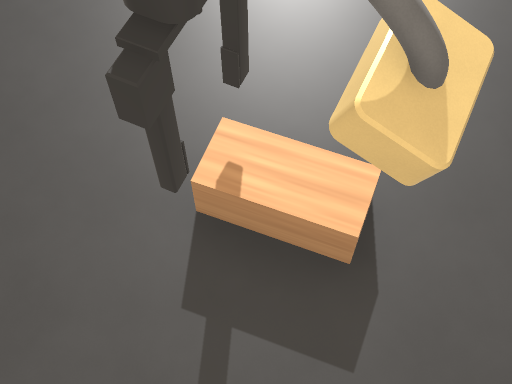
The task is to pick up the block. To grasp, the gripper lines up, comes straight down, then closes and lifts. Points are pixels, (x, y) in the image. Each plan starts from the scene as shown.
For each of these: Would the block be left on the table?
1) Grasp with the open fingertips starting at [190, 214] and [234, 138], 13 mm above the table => No
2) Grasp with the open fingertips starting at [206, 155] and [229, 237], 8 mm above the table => Yes
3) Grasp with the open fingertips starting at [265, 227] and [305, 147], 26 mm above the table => No
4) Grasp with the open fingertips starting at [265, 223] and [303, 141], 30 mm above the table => No
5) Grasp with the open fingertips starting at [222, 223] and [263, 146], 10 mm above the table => No
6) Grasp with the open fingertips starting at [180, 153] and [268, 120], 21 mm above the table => Yes
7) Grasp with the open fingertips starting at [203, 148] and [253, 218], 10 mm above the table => Yes
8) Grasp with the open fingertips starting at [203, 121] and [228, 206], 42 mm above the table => Yes
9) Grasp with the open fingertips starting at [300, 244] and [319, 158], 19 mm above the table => No
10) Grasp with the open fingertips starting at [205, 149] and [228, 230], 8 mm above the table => Yes
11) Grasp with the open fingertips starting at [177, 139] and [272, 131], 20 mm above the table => Yes
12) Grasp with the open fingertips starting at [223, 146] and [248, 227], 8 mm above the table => Yes
